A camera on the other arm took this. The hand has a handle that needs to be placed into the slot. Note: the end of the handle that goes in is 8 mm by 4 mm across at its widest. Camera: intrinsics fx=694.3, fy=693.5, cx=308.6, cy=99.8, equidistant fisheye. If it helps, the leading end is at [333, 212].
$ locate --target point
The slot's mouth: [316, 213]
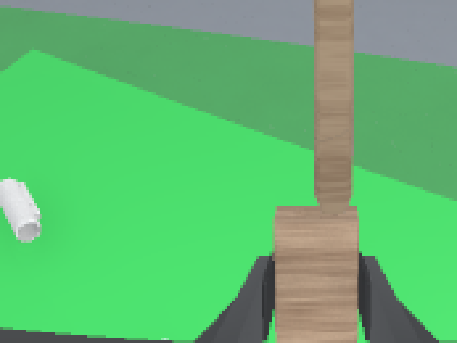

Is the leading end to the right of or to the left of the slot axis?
Right
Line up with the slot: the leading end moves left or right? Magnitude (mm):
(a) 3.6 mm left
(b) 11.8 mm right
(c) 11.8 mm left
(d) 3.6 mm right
a
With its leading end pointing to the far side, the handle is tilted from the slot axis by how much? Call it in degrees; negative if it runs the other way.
0
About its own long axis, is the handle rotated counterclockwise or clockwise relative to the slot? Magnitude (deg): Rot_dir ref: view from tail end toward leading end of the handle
Can't tell exactly from this view: somewhere between 28° clockwise and 4° counterclockwise. A closer look or another angle would help.
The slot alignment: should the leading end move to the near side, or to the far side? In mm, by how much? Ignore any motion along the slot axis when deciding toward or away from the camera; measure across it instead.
10.5 mm to the far side
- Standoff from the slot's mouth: 3.1 mm
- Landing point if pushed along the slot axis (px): [333, 227]
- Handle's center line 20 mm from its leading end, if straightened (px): [333, 116]
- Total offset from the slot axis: 11.1 mm
